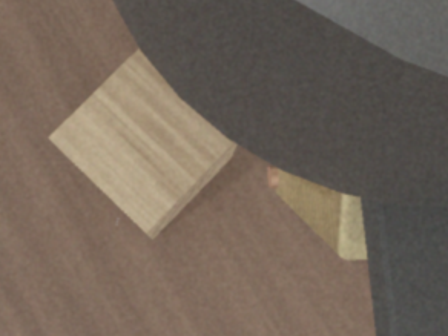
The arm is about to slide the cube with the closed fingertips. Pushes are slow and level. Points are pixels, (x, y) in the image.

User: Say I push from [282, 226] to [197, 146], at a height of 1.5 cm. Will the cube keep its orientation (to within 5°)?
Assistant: No.
